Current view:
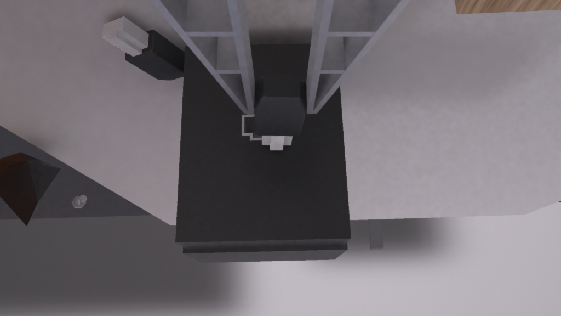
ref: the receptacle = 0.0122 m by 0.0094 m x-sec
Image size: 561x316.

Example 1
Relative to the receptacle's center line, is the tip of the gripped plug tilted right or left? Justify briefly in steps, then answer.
Tip at (276, 137)
30 mm back along its center line: (279, 103)
If it were straight, that would be at (275, 106)
The difference has a component of 4.5 px right
At about 2.96 px/mm, that's 4.5 / 2.96 = 1.5 mm
Its back end leans asin(1.5 / 30) = 3° that way, so its tip points left
=> left
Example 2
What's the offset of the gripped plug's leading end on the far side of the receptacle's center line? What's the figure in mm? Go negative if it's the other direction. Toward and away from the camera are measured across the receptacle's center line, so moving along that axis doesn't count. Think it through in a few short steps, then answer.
Tip at (276, 137), receptacle at (259, 124)
Gap along the axis ≈ 1.6 mm
Pushed straight in, it lands at (276, 139)
Its miss has a component of 15.6 px to the near side
Scale that way ≈ 2.29 px/mm
Offset = 15.6 / 2.29 = 6.8 mm
=> -6.8
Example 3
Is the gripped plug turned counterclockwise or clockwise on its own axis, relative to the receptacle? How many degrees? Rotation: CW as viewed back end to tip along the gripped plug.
1° clockwise
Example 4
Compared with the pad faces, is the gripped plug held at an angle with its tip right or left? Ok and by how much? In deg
3° left
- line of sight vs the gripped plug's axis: 22°
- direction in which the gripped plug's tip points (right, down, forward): [-0.05, 0.34, 0.94]
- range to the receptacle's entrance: 18.1 cm
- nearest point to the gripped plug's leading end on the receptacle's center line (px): (259, 123)
